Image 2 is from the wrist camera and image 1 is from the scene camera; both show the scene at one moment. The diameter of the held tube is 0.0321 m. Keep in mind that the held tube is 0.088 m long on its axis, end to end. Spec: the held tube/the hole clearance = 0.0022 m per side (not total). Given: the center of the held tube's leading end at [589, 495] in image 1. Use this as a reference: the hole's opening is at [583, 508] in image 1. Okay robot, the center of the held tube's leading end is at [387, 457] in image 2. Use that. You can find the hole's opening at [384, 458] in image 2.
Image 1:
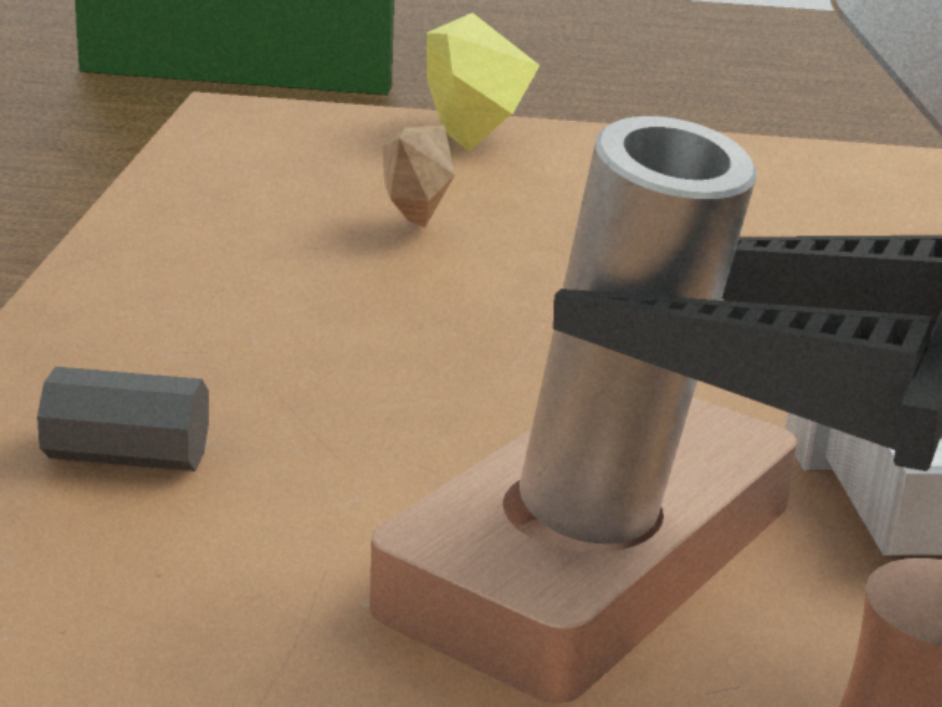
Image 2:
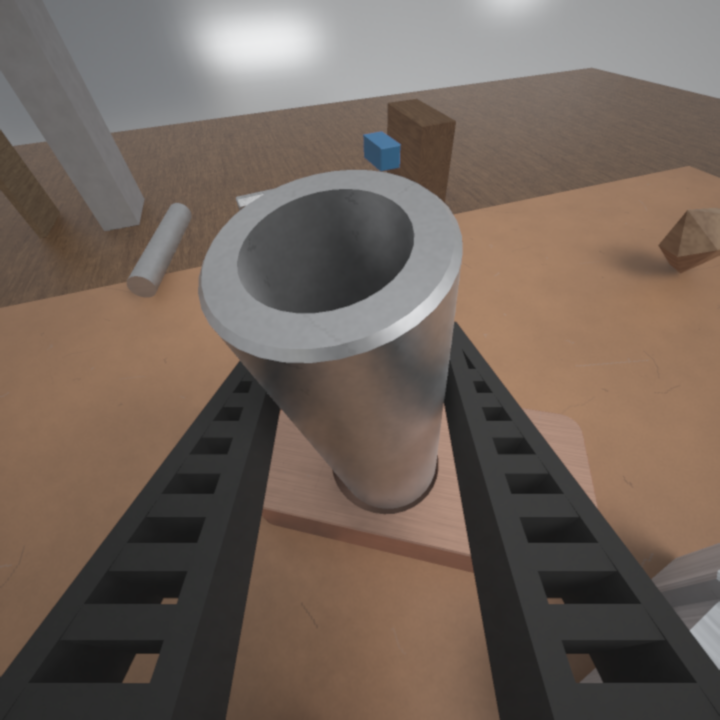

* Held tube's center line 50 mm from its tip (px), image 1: [636, 313]
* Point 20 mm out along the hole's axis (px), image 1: [590, 430]
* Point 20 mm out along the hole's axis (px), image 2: [385, 429]
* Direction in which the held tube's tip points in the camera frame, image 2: [0.15, 0.52, 0.84]
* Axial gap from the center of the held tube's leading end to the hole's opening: 3.2 mm
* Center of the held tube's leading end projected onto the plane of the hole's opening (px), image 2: [386, 461]
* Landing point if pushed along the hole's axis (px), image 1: [588, 507]
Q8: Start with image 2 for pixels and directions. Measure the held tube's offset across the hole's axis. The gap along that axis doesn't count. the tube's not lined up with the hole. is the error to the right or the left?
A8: to the right
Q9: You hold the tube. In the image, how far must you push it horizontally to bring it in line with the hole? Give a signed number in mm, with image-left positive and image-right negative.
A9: +0.8 mm
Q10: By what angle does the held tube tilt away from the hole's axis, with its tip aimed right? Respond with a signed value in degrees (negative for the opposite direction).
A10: 5
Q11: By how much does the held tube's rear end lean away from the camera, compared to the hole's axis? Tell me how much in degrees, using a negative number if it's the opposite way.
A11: -9
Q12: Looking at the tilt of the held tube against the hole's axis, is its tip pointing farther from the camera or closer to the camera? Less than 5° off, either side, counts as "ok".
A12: Farther
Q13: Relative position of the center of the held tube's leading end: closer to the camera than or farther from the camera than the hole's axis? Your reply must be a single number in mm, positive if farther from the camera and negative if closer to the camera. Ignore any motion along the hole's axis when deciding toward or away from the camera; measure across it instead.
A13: -0.9
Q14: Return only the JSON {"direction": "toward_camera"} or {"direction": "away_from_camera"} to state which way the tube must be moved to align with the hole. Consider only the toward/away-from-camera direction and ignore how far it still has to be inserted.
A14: {"direction": "away_from_camera"}
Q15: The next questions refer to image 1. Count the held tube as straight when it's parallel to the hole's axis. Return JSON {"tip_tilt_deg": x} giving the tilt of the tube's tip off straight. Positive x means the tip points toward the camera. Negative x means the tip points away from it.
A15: {"tip_tilt_deg": -8}
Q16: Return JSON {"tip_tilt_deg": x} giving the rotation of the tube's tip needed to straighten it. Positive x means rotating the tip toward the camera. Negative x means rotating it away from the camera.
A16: {"tip_tilt_deg": 8}
